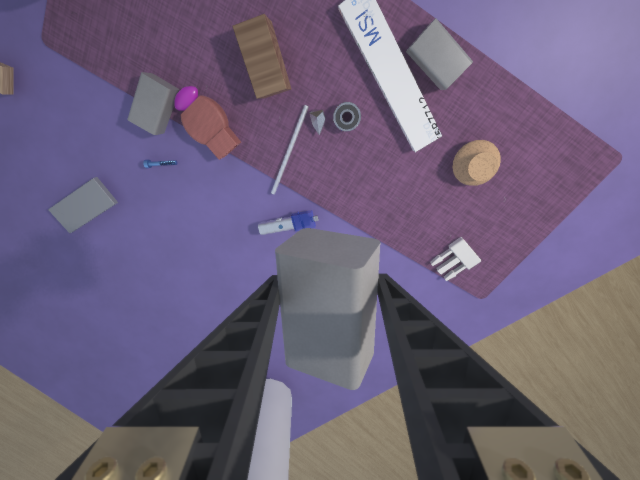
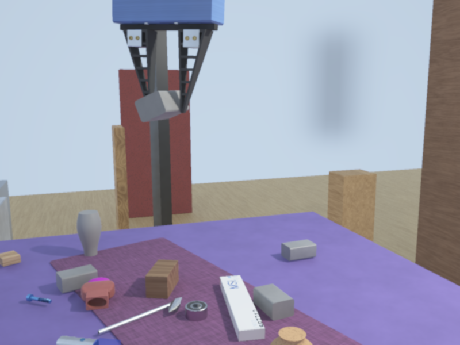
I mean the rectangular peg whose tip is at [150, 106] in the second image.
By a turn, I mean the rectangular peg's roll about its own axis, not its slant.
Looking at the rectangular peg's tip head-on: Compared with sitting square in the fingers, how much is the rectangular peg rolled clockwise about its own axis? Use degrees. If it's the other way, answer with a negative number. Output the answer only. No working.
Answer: -24
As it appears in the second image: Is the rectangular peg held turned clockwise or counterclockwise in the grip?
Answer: Counterclockwise
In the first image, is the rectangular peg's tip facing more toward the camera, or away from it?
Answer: Away
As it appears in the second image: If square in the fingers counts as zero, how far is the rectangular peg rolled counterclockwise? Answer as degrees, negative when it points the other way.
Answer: 24
